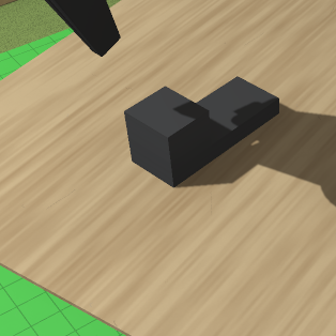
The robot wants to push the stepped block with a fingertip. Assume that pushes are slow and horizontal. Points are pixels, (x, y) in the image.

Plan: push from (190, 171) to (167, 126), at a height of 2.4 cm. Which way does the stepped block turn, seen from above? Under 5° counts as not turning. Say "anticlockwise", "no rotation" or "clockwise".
clockwise
